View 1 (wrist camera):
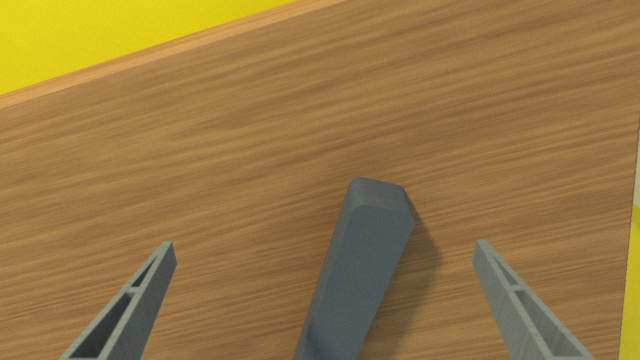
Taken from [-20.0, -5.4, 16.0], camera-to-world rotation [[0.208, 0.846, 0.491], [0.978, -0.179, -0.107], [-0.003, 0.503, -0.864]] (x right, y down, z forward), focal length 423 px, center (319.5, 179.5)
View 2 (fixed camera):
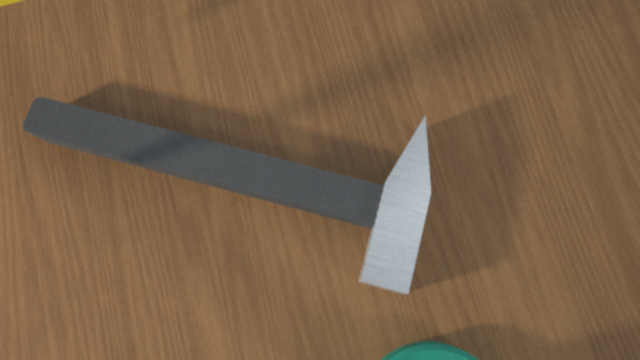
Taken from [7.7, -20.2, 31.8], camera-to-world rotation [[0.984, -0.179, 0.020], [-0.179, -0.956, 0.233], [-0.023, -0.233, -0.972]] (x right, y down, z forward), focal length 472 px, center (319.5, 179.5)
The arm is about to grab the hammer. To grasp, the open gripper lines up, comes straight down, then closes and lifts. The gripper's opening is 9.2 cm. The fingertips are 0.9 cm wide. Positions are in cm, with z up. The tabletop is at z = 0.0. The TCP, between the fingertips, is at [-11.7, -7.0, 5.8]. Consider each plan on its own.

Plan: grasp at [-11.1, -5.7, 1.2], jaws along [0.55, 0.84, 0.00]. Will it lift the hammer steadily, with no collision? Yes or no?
No

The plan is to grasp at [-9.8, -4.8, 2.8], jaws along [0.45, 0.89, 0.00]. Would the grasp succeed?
No

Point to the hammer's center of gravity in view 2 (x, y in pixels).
[372, 211]
